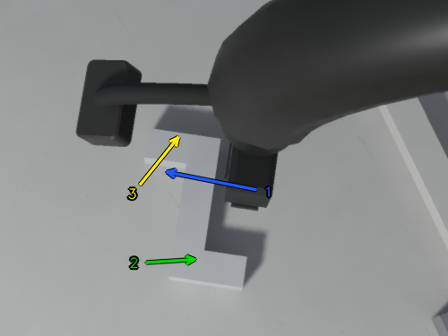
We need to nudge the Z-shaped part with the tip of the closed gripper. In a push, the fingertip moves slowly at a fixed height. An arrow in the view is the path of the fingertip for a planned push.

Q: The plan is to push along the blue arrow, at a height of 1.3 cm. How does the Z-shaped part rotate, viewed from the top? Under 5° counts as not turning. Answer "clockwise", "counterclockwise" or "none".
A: counterclockwise

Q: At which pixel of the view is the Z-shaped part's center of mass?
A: (194, 209)

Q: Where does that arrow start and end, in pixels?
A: From (255, 189) to (167, 172)
